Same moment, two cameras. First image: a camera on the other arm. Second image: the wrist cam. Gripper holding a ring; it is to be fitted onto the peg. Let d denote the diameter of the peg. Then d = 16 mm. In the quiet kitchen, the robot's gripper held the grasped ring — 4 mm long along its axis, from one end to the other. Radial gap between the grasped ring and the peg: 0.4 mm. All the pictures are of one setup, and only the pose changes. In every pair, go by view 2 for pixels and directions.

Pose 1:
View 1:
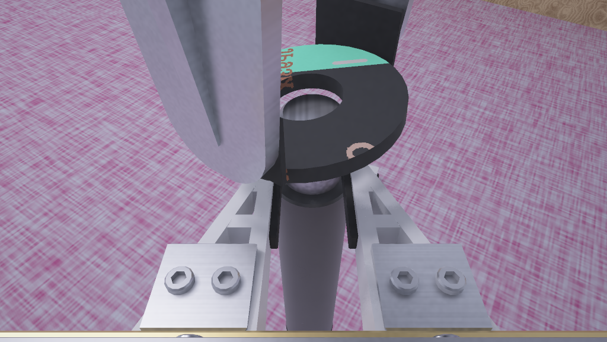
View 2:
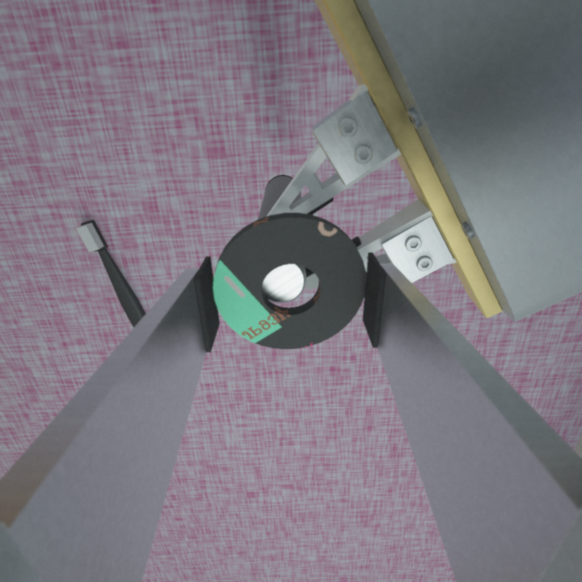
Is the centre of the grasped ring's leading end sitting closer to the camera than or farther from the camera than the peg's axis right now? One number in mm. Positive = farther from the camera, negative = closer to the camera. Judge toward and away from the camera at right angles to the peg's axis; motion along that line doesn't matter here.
-0.5
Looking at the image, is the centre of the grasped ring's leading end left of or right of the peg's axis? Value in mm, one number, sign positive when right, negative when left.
3.1
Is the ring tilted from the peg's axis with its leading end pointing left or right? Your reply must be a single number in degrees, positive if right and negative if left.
-4
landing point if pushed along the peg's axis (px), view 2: (290, 280)

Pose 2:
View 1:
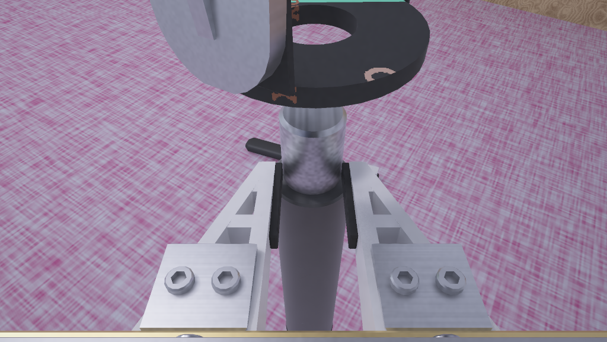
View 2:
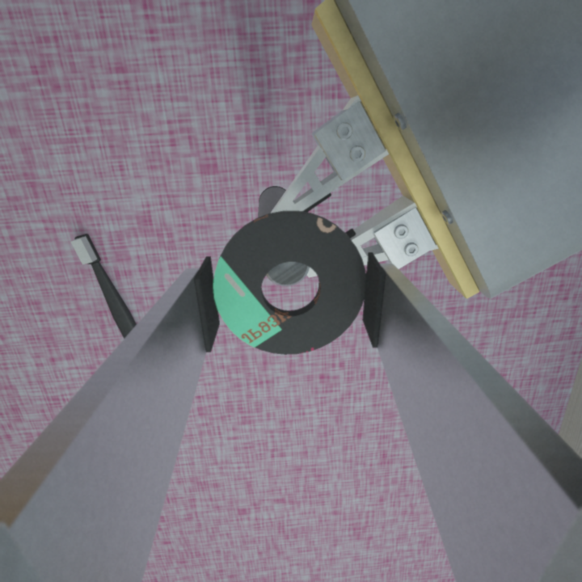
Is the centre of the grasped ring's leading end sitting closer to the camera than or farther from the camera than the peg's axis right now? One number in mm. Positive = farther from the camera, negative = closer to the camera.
0.0
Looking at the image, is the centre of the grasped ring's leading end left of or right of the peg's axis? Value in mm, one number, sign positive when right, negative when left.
0.0
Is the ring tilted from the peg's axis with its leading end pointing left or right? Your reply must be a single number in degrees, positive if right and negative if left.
0
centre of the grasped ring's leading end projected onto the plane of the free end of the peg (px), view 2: (286, 265)

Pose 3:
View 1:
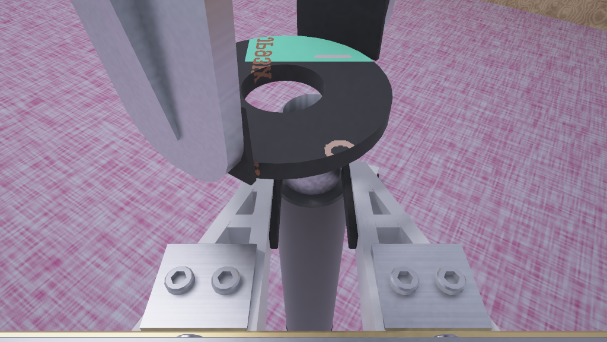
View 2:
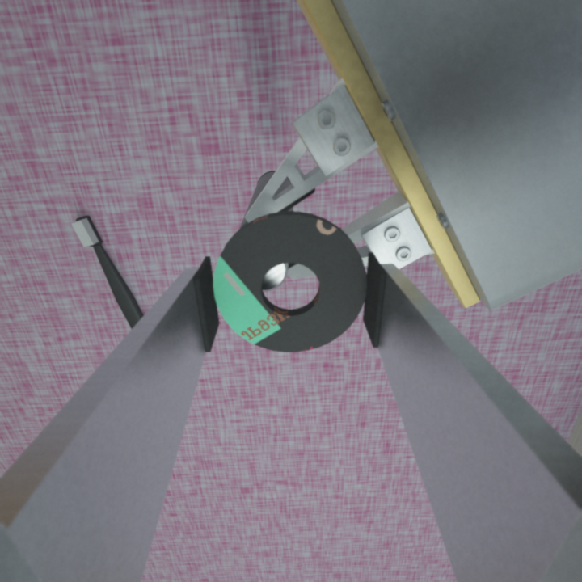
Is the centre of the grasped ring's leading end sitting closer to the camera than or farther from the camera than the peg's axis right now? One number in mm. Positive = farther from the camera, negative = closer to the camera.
0.9
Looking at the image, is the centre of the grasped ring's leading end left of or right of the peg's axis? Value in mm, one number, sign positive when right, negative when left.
8.7
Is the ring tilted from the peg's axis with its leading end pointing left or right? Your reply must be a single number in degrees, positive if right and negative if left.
0
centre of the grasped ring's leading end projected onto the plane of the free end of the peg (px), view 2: (290, 274)

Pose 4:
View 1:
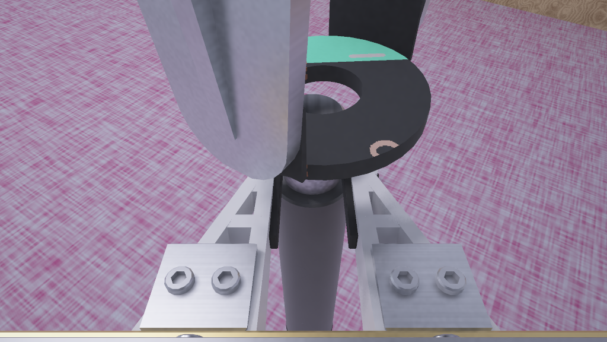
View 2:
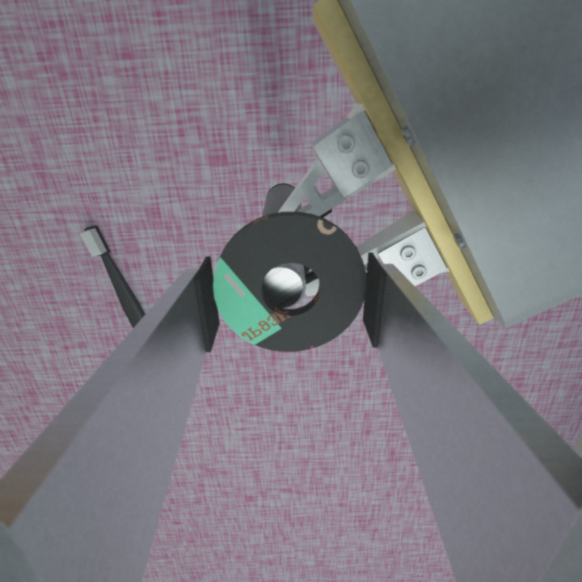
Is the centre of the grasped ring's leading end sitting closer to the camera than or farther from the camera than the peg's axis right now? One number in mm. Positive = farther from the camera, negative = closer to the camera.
-4.3
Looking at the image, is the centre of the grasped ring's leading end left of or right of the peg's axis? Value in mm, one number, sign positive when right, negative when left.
3.0
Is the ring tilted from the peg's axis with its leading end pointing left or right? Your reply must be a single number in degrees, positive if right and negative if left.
-2
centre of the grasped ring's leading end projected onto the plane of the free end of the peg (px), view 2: (290, 276)

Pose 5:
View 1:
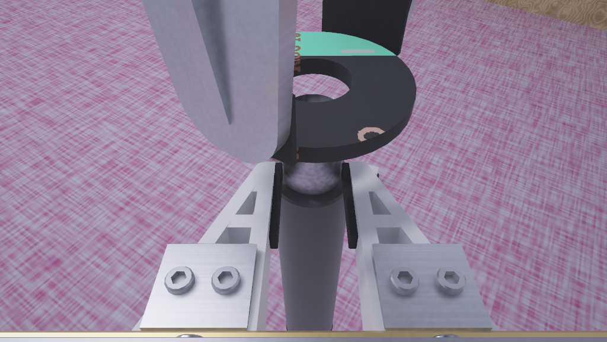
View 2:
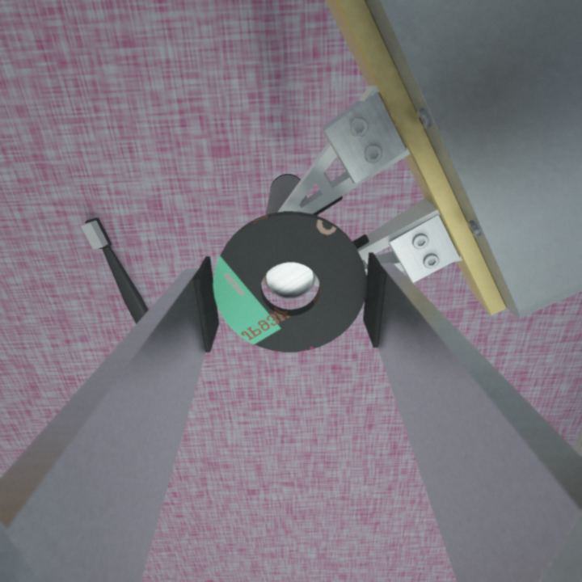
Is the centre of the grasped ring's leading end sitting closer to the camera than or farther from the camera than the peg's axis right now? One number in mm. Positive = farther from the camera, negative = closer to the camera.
-0.2
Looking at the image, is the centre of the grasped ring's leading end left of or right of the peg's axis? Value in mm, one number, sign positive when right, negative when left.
0.1
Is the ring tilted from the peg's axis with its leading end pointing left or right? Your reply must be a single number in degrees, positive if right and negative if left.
0
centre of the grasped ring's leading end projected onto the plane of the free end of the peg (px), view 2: (290, 277)

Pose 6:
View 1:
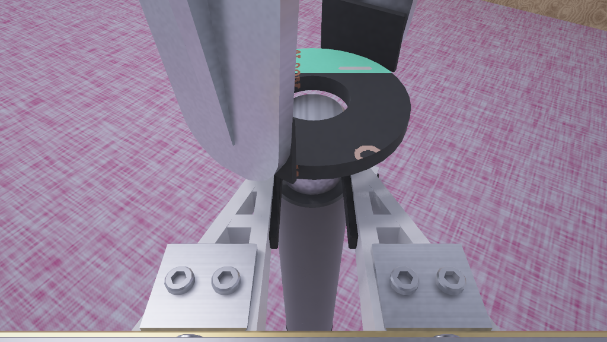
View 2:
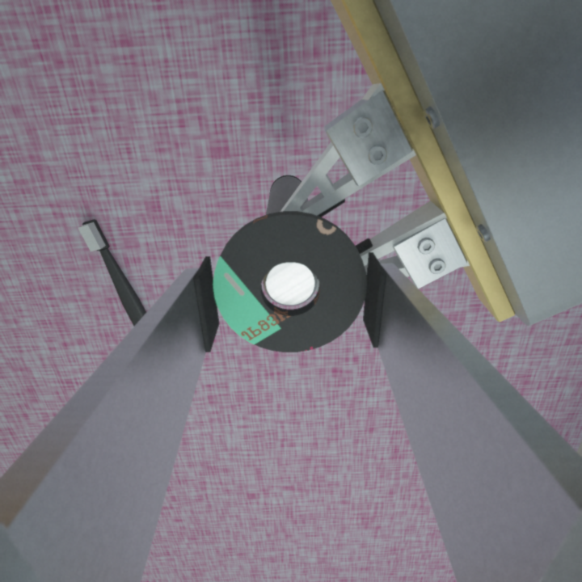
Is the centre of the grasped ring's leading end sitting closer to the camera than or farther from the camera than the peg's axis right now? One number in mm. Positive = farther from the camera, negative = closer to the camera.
0.0
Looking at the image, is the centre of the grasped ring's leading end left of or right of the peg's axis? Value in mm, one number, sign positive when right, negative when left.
0.0
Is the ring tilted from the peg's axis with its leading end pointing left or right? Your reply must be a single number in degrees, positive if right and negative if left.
0
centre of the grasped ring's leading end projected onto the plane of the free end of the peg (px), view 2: (290, 284)
